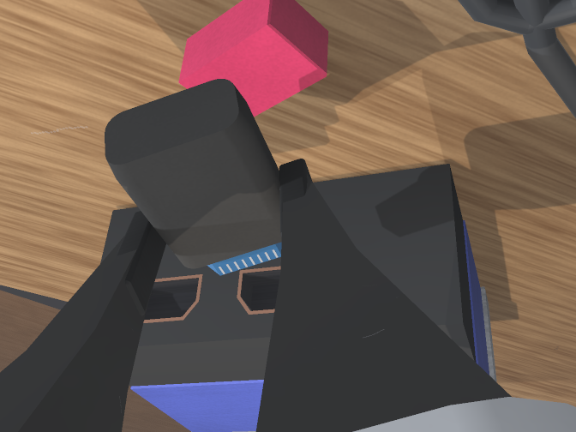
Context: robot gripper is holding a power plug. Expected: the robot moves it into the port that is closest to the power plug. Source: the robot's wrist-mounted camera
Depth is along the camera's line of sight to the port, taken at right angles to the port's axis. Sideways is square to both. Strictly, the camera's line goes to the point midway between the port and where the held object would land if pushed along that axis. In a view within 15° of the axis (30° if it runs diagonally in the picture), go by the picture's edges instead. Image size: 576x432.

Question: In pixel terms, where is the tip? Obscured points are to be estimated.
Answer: (248, 247)

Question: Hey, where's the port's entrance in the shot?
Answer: (280, 288)

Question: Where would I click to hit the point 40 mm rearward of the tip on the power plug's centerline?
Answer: (185, 146)

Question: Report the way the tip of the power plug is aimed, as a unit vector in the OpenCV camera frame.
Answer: [0.29, 0.58, 0.76]

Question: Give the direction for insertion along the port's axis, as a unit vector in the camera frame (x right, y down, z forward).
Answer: [0.33, 0.55, 0.77]

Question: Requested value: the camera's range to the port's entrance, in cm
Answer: 19.7 cm

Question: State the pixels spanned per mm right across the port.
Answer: 3.7

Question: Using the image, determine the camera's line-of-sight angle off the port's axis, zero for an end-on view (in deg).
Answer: 33.0°

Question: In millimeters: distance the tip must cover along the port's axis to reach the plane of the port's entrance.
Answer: 25 mm

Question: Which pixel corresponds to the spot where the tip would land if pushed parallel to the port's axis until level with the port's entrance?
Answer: (280, 291)

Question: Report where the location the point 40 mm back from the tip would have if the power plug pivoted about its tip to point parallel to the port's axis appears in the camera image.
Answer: (178, 151)

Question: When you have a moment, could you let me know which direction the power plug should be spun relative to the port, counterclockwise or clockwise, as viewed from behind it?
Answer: Clockwise

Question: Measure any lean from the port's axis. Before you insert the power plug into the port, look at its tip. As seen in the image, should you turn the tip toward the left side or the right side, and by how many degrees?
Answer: The right side, 2.5 degrees

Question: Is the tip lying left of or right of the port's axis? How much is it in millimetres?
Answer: 0 mm
